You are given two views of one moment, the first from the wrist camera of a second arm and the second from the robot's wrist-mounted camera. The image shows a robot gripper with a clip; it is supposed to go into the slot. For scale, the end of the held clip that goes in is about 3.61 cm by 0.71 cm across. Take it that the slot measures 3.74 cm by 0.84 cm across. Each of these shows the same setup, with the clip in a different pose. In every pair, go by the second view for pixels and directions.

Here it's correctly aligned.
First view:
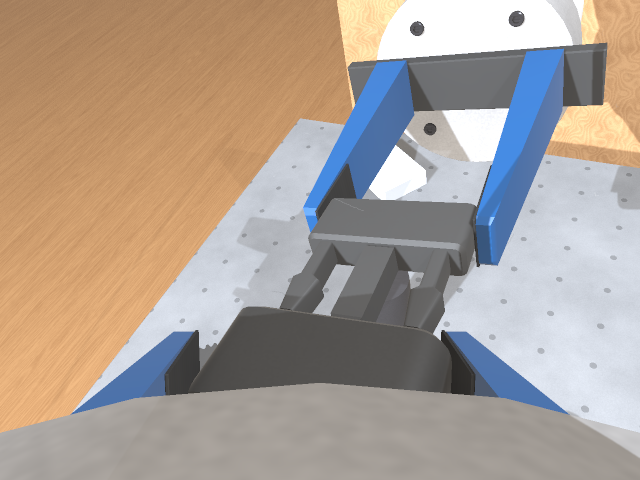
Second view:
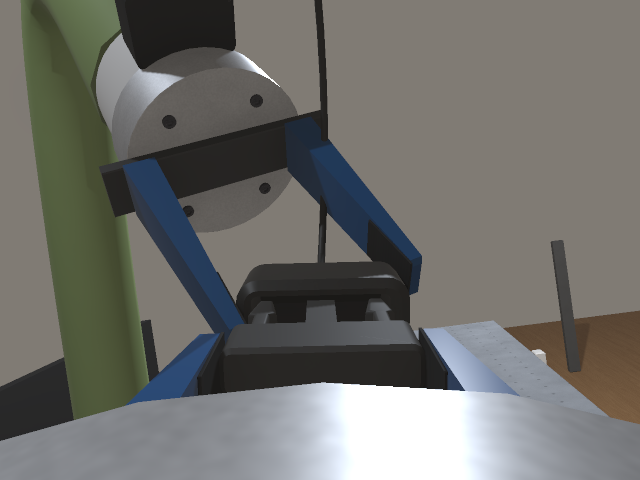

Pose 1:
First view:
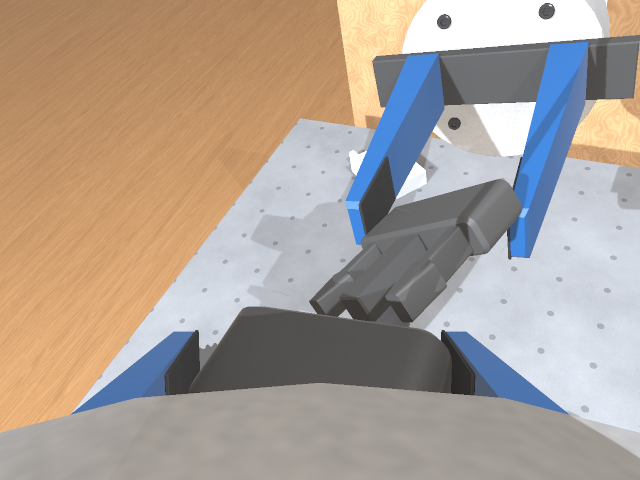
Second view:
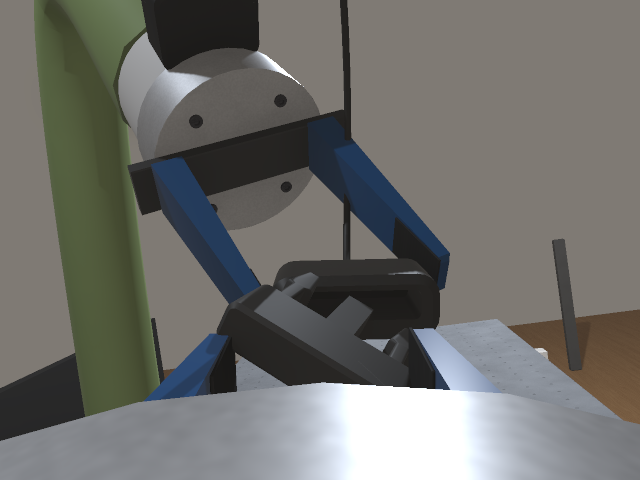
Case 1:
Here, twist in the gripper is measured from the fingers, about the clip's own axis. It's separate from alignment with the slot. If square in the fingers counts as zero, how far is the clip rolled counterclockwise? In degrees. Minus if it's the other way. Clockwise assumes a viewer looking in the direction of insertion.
-28
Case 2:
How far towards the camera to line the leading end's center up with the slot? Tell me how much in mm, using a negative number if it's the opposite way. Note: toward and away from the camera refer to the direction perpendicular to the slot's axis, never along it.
0.0
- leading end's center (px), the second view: (356, 313)
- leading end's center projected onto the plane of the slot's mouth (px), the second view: (354, 305)

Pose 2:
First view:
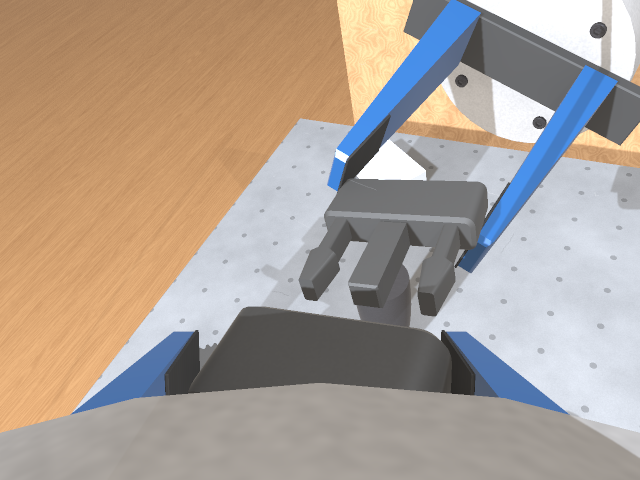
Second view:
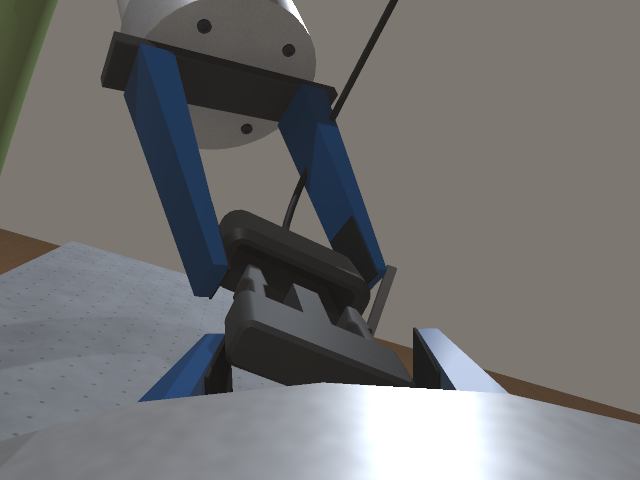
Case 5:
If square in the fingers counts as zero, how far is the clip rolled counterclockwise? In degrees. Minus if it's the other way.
-29
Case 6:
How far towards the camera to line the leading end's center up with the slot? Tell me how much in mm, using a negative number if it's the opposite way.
0.4
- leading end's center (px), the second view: (299, 299)
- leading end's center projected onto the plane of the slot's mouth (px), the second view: (293, 282)

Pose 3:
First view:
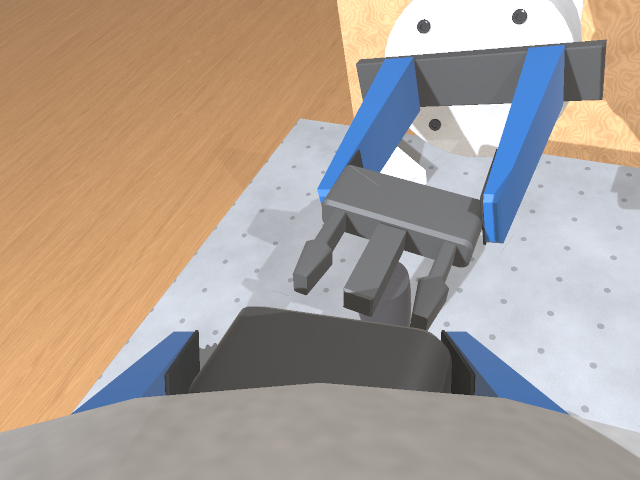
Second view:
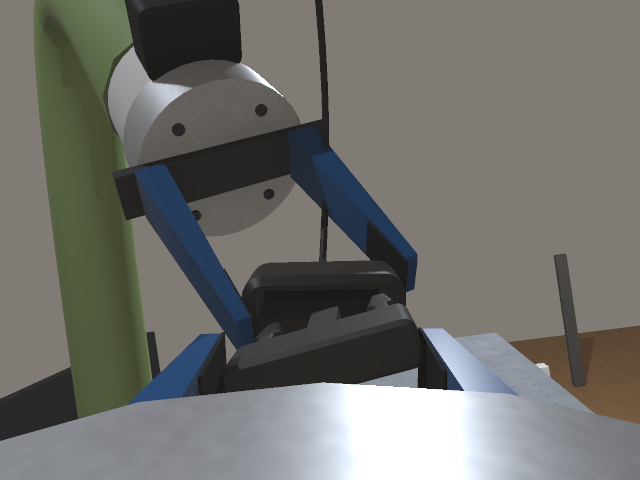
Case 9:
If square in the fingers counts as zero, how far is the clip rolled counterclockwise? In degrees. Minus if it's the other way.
15
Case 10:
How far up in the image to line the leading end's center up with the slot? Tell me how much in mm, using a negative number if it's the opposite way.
1.9
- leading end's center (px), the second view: (328, 321)
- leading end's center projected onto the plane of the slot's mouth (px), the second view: (328, 310)

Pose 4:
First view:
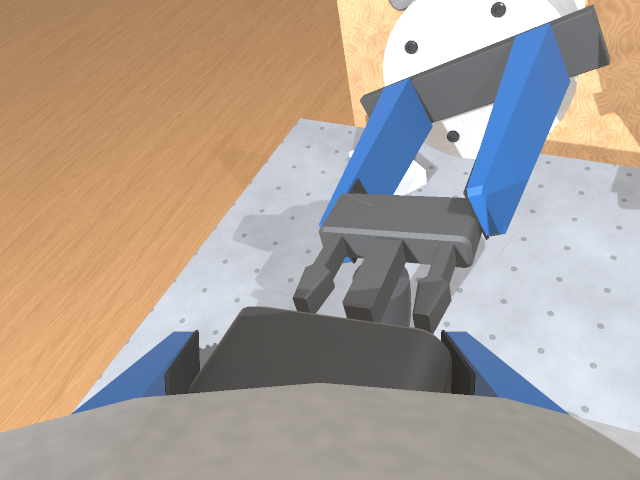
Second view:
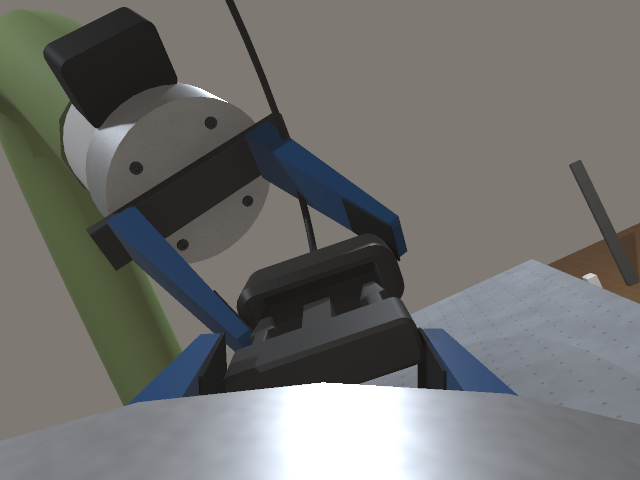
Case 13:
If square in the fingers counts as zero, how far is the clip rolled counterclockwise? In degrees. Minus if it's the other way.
18
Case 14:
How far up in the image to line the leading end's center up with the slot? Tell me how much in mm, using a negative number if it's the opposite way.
2.5
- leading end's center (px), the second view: (321, 312)
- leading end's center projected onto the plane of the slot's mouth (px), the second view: (320, 304)
